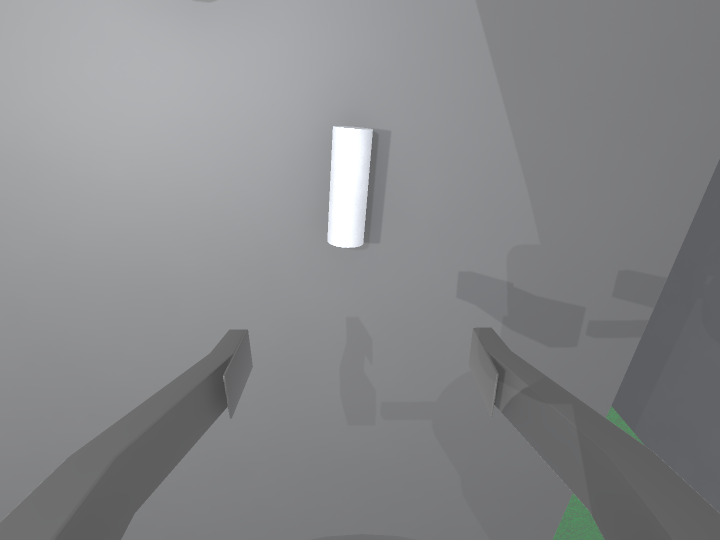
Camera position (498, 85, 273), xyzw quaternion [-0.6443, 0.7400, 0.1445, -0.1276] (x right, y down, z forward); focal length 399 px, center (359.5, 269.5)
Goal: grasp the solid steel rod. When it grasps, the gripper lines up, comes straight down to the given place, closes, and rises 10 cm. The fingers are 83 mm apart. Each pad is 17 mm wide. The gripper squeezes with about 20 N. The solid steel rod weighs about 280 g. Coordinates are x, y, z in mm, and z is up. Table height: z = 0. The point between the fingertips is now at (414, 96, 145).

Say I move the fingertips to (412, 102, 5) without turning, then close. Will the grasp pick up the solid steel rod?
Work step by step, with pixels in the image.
Open fingertips: (291, 240) and (409, 239)
Their height above the table: 5 mm
Way in: clear.
The fingers overlap it by 20 mm from their tips.
Width at the pads: 24 mm
Once gripped, the pads press on it head-on.
Weight: about 280 g
Center of mass: (348, 187), 35 mm horizontally from the middle of where it's gripped
The pads can hold that.
Answer: Yes.

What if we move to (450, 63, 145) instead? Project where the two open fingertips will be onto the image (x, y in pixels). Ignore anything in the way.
(317, 248) and (562, 246)

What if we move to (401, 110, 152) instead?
(217, 393) and (438, 392)

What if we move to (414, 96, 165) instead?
(235, 382) and (486, 380)

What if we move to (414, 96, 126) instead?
(261, 323) and (459, 321)

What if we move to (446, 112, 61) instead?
(247, 216) and (399, 215)

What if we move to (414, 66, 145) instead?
(326, 339) and (548, 337)

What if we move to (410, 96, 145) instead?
(253, 357) and (470, 355)
